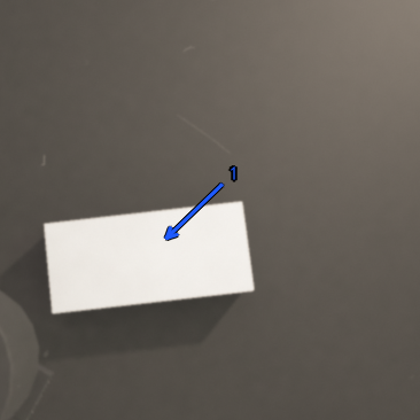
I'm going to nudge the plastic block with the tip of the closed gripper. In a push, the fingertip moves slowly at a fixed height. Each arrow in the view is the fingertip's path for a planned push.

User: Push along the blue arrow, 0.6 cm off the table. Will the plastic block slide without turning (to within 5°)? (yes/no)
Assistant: no
